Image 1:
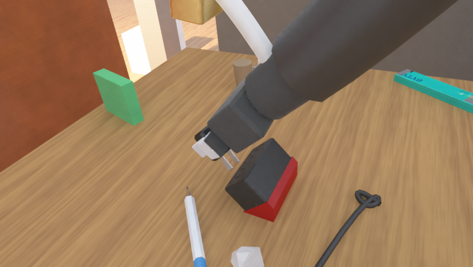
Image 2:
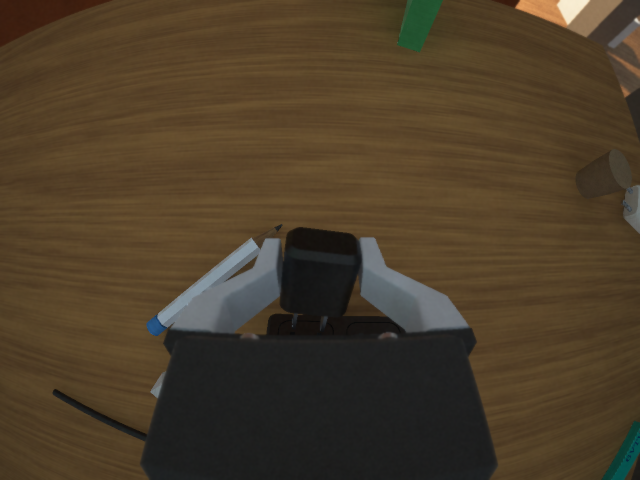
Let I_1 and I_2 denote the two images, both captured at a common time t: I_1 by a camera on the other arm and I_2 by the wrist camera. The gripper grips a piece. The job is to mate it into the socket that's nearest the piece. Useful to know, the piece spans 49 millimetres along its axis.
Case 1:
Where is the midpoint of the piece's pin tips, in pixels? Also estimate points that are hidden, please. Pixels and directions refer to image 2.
(307, 325)
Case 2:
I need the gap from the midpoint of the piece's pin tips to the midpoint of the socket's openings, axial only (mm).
9 mm
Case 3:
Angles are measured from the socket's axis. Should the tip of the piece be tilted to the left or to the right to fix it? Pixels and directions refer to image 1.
The tip should be tilted to the right.
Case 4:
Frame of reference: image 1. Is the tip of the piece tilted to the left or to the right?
The tip is tilted to the left.
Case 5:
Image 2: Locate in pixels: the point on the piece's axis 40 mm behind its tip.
(321, 259)
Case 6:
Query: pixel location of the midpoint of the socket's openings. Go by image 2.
(305, 338)
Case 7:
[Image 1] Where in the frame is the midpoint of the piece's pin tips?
(234, 165)
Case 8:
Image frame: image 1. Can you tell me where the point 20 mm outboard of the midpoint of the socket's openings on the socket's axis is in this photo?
(227, 158)
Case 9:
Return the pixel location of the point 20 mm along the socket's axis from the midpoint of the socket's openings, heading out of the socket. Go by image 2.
(306, 311)
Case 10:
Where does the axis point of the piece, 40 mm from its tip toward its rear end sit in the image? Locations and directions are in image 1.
(209, 134)
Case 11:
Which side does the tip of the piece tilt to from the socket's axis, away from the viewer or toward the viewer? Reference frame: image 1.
toward
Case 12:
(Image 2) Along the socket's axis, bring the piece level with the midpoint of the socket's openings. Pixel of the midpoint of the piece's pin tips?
(307, 337)
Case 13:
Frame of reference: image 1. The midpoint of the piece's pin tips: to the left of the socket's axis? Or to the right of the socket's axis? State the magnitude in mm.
0 mm
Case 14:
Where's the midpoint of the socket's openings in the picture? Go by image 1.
(240, 172)
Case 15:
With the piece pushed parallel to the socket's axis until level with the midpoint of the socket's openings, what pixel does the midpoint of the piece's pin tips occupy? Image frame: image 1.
(240, 172)
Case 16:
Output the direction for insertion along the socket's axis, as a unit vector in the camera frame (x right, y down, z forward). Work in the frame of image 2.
[-0.04, 0.80, 0.60]
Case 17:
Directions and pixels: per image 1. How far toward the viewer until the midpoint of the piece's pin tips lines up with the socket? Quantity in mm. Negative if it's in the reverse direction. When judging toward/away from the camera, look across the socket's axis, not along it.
1
